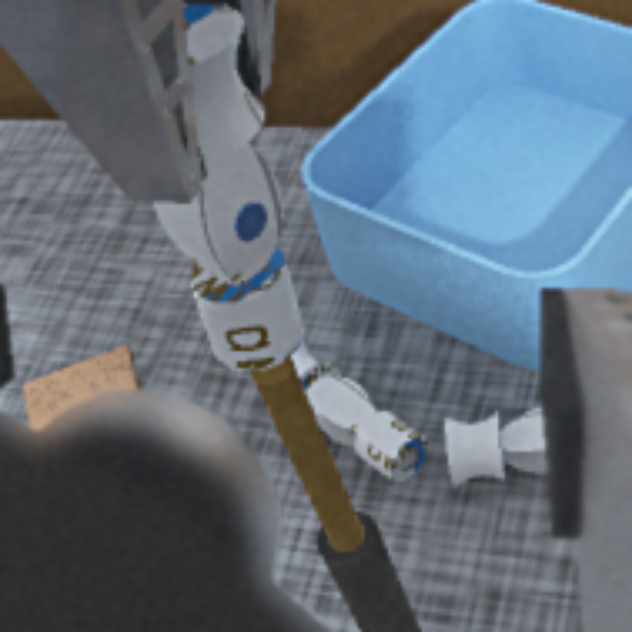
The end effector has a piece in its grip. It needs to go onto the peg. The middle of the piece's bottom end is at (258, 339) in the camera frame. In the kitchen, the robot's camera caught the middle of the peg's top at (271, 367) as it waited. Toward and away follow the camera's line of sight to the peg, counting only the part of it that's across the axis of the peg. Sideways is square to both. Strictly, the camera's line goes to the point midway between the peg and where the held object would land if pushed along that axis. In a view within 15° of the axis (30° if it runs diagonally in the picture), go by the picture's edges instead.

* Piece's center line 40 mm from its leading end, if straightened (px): (190, 173)
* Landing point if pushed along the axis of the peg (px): (273, 373)
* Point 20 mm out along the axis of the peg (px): (241, 295)
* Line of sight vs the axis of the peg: 42 degrees
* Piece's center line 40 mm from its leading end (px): (203, 151)
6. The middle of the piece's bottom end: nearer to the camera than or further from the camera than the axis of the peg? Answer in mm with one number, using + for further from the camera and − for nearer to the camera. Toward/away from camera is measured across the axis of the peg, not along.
-1.5
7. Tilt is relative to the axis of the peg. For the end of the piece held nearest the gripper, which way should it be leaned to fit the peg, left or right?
left
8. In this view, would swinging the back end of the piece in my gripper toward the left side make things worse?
No
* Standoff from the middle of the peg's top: 9.9 mm
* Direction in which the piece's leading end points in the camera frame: [0.08, 0.78, 0.62]
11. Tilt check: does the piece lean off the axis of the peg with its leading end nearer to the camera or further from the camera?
Nearer
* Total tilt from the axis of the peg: 8 degrees
